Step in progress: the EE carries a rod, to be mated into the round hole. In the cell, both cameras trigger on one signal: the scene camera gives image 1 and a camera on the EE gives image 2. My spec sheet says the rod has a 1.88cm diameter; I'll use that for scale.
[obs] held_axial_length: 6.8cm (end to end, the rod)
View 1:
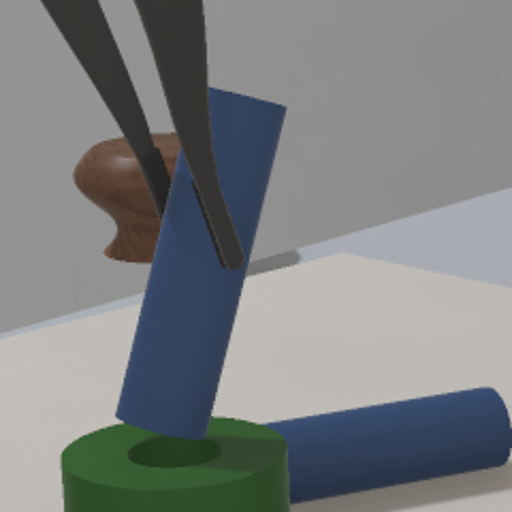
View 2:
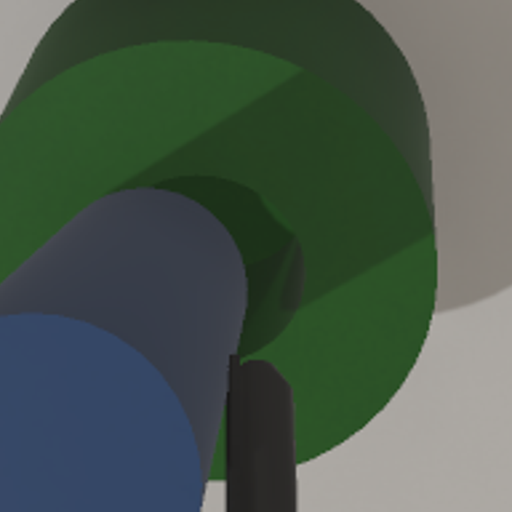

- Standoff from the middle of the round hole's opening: 4.2 mm
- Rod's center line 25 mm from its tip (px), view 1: (189, 306)
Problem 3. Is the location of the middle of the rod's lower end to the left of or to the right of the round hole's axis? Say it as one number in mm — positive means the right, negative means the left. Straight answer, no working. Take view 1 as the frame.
-2.7
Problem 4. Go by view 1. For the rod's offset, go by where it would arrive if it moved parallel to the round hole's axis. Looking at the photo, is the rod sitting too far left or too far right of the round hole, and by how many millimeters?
Too far left, 2.7 mm
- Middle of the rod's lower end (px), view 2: (145, 290)
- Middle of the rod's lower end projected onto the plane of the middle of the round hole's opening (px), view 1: (161, 446)
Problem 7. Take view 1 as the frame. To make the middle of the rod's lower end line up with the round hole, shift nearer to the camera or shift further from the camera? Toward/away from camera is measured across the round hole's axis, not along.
Nearer
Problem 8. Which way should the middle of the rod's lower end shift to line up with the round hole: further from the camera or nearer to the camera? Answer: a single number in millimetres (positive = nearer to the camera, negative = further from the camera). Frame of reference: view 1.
+4.0
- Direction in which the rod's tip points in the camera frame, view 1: [-0.24, 0.96, 0.11]
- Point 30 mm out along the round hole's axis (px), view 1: (166, 307)
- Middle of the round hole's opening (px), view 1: (175, 451)
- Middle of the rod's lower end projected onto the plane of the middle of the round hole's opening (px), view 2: (150, 269)
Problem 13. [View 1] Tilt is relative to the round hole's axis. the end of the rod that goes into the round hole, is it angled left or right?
left
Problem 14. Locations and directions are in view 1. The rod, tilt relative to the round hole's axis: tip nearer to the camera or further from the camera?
Nearer
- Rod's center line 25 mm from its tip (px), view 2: (116, 341)
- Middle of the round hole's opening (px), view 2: (201, 270)
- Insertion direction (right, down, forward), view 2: [0.09, -0.26, 0.96]
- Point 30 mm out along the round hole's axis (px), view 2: (165, 449)
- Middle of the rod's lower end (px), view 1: (160, 426)
